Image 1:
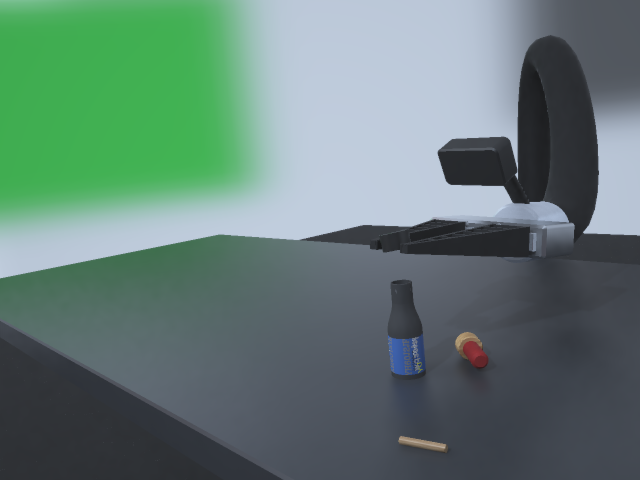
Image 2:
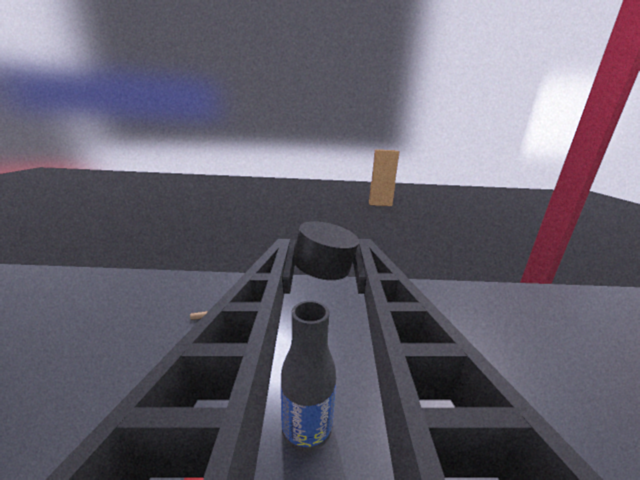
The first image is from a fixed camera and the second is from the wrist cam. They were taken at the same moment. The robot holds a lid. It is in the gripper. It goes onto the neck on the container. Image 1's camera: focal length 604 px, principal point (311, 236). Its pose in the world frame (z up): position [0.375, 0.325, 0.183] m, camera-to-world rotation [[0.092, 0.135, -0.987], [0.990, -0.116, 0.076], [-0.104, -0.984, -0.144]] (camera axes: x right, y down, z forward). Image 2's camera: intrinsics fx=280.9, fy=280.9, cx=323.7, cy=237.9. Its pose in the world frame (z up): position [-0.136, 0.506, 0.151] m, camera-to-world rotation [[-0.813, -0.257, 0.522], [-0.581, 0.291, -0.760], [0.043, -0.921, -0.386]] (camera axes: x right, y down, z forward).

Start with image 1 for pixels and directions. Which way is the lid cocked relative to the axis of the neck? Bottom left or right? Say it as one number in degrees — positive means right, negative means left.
8.0

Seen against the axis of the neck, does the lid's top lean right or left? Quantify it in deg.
Left, 8.0 degrees

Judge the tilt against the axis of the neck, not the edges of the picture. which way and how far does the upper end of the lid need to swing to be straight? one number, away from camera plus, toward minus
-7.5°
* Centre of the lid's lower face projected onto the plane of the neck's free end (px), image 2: (319, 316)
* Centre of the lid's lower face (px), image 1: (397, 249)
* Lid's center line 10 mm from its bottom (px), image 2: (327, 241)
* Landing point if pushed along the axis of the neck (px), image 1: (400, 280)
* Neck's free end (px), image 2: (310, 311)
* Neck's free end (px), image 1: (401, 282)
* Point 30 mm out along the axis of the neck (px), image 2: (312, 248)
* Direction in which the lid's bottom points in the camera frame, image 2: [-0.23, 0.90, 0.38]
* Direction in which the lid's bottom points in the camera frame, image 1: [0.22, 0.97, 0.00]
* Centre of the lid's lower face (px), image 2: (321, 264)
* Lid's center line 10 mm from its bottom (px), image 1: (394, 236)
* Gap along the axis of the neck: 24.9 mm

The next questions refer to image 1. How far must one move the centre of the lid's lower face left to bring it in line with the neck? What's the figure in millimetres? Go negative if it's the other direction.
-0.6

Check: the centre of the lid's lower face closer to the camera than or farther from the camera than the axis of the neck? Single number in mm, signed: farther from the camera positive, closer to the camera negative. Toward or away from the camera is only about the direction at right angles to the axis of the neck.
5.0

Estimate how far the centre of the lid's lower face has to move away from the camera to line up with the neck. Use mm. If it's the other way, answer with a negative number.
-5.0
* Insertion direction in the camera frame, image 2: [-0.04, 0.92, 0.39]

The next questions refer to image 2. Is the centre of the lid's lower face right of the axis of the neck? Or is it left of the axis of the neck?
Right

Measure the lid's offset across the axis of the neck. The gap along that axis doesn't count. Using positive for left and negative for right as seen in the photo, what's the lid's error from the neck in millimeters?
-3.8 mm
